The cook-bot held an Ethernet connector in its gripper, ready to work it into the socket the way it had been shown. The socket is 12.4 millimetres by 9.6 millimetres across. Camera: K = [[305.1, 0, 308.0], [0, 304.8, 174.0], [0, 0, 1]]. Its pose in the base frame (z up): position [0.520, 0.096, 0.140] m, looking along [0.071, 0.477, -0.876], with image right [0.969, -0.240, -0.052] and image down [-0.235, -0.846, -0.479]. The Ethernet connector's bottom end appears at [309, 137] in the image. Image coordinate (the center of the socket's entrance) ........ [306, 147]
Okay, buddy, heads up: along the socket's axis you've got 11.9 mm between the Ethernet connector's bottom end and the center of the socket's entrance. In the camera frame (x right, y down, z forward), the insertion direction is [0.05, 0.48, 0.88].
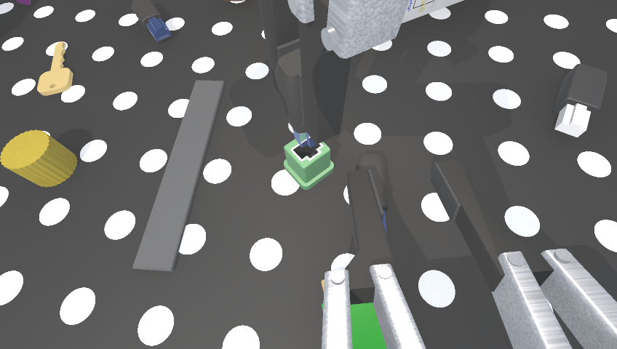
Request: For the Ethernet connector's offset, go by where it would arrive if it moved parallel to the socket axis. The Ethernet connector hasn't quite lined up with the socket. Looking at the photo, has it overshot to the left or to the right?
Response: It has overshot to the right.
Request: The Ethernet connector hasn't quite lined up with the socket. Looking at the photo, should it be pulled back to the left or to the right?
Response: It should be pulled back to the left.
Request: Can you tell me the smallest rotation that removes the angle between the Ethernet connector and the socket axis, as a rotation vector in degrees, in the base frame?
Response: [-1, 3, 0]
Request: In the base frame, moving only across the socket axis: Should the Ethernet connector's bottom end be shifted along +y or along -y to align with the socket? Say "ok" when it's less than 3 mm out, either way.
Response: ok
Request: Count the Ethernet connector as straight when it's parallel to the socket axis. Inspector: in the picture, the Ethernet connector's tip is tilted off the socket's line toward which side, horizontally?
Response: Right
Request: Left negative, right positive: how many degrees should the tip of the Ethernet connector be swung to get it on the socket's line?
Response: -2°
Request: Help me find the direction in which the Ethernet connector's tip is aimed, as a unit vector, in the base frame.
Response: [0.05, 0.02, -1.00]
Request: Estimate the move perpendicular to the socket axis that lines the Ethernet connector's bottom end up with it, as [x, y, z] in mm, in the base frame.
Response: [-1.1, 2.4, 0.0]
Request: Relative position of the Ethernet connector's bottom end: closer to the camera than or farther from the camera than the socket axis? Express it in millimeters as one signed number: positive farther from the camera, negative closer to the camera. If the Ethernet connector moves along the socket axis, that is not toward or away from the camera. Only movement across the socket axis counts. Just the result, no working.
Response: -2.2
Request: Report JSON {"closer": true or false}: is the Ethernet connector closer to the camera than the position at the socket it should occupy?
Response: {"closer": true}
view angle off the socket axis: 34 degrees
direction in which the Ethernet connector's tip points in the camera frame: [0.09, 0.45, 0.89]
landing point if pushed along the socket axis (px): [310, 151]
